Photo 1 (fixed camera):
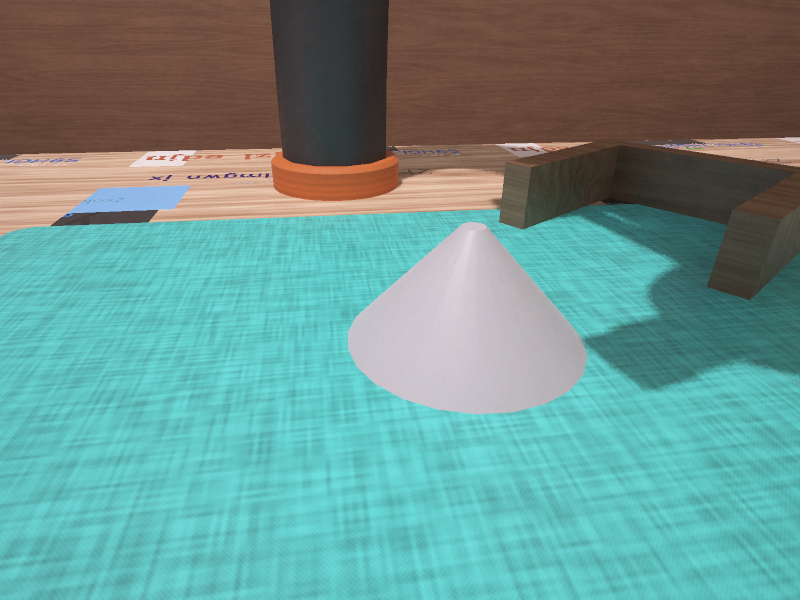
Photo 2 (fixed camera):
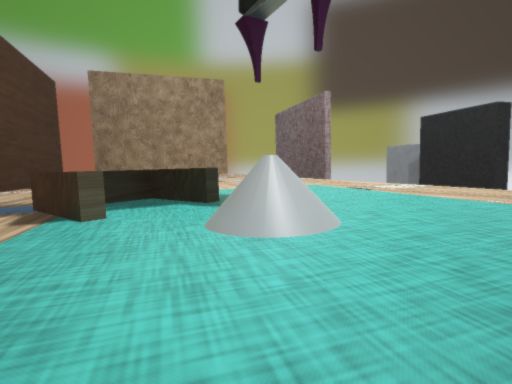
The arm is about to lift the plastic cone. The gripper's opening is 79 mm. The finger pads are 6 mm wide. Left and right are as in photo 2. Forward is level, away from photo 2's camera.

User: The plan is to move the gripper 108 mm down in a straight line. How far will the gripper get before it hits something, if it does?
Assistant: All the way
